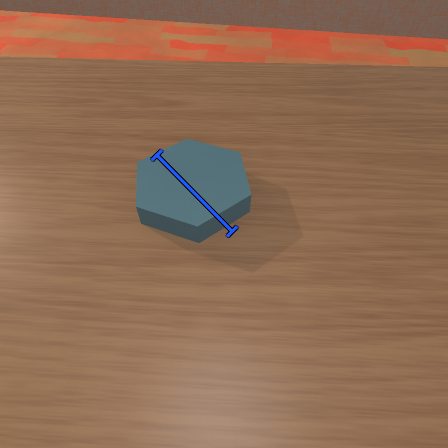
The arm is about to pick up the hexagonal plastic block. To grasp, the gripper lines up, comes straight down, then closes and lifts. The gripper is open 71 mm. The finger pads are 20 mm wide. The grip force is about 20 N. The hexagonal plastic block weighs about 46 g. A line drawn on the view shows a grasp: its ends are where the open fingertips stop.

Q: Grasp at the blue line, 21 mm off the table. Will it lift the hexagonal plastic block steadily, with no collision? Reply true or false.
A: false
